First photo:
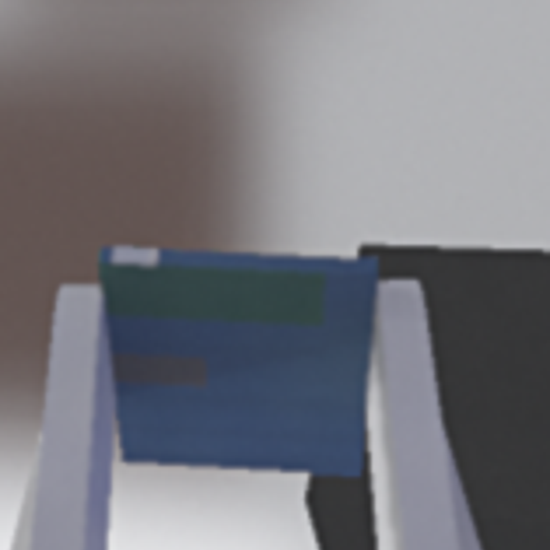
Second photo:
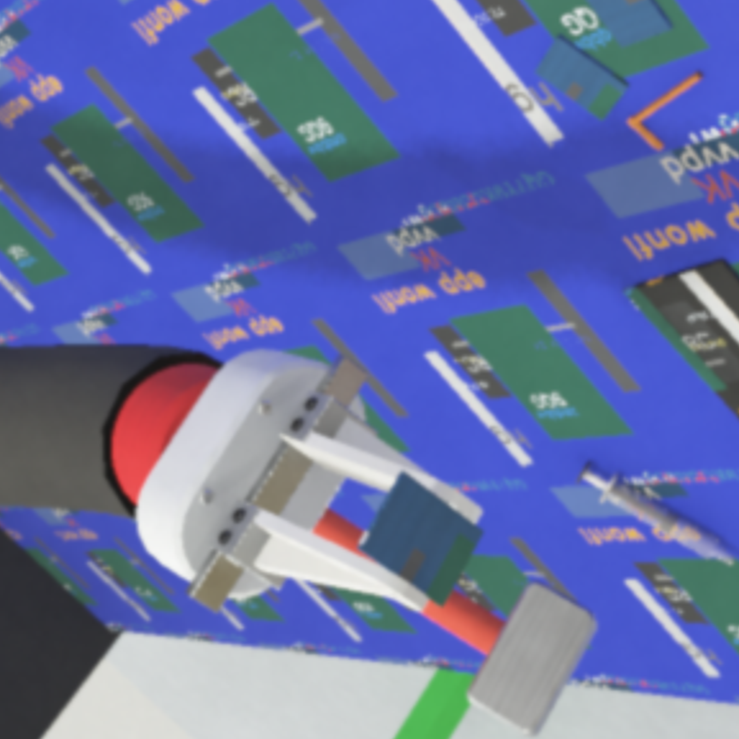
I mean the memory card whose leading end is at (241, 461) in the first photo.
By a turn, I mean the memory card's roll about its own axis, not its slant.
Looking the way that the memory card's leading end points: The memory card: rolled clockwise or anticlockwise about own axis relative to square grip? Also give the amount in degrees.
4° clockwise

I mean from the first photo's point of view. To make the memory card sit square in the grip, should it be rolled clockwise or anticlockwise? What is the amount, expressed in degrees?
4° anticlockwise

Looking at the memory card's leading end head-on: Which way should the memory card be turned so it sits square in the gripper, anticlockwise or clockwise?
clockwise

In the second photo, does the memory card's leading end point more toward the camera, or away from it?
toward

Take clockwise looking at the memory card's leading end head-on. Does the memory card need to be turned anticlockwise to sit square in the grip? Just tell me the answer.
no
